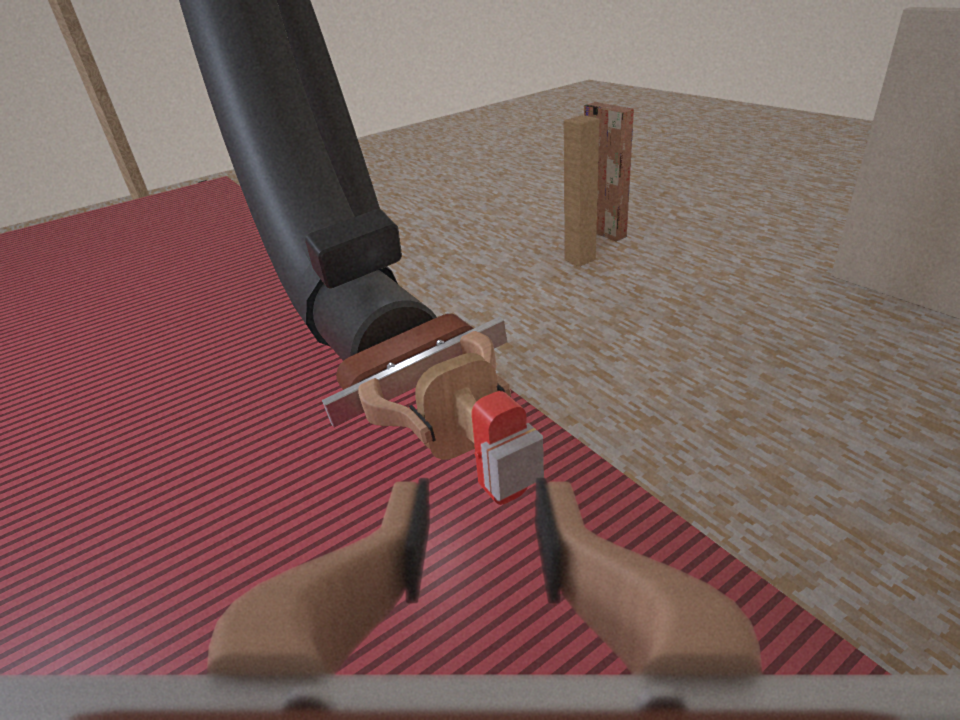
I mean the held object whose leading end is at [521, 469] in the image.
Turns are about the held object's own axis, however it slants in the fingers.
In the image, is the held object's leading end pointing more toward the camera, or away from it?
Toward
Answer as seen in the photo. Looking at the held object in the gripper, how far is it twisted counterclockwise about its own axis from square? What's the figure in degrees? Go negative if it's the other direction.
-5
